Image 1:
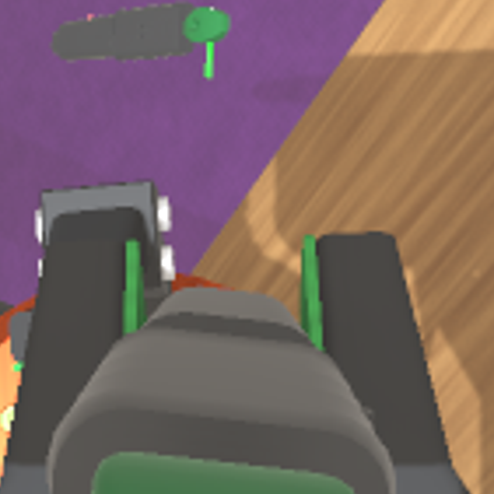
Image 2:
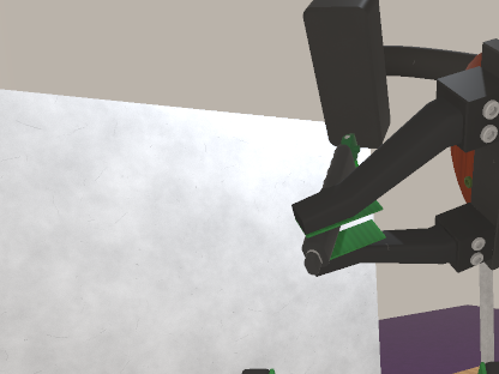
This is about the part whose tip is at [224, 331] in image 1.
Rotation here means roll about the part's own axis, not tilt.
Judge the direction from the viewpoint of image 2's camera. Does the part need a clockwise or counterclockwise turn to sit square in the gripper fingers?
Clockwise

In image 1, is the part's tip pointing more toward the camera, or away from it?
Away
